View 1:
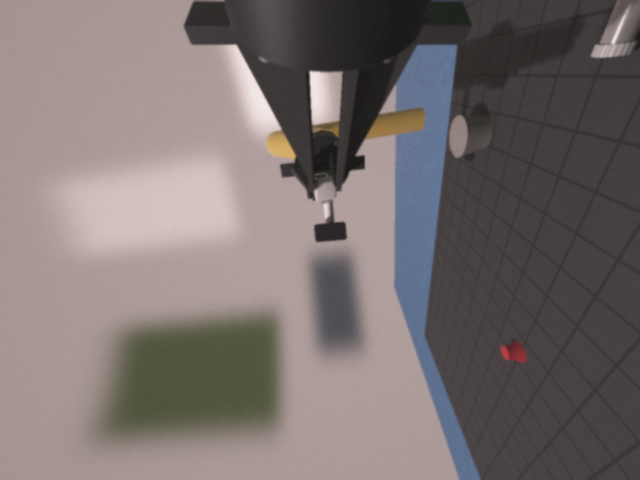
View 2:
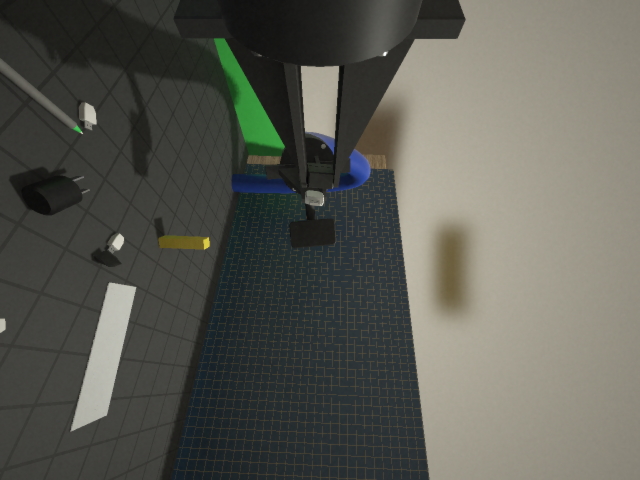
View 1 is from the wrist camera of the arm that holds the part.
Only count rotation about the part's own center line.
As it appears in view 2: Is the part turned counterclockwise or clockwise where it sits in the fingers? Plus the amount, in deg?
clockwise, 12.2 degrees
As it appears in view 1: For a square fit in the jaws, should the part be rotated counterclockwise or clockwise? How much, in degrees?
clockwise, 12.2 degrees
